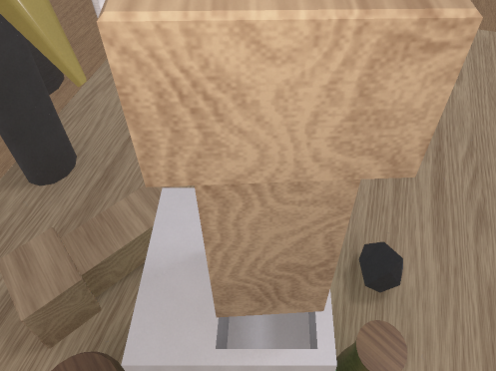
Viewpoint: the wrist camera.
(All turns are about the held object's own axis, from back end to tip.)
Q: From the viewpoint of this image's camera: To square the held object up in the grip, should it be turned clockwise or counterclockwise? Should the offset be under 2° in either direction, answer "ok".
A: Clockwise
